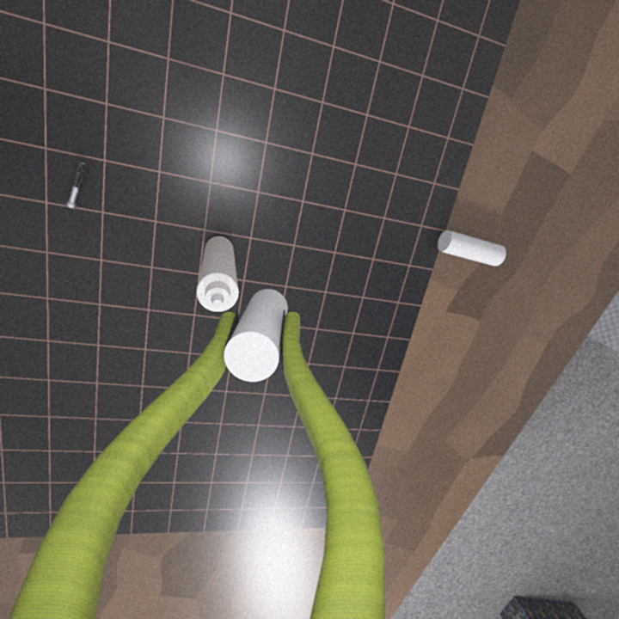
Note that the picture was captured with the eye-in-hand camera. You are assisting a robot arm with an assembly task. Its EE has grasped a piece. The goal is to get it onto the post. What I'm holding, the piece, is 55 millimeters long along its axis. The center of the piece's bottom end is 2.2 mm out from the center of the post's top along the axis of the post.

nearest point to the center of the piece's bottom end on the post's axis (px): (217,305)
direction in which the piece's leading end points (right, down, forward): [0.00, -0.31, 0.95]
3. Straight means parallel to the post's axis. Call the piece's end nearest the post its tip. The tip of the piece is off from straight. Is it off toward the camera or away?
away
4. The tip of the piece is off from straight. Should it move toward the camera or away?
toward
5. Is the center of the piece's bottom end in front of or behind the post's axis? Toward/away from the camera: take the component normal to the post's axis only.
behind
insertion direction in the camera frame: [-0.21, -0.36, 0.91]
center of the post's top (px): (217,303)
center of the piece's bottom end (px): (268,307)
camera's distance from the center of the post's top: 17.9 cm
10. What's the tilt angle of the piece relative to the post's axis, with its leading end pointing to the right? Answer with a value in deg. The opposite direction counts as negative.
12
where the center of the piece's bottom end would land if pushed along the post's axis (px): (268,305)
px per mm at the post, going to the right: 2.2
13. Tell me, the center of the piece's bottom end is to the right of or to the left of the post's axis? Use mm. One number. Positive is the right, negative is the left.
22.8
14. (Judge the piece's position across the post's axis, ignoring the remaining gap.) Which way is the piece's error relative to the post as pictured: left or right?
Right
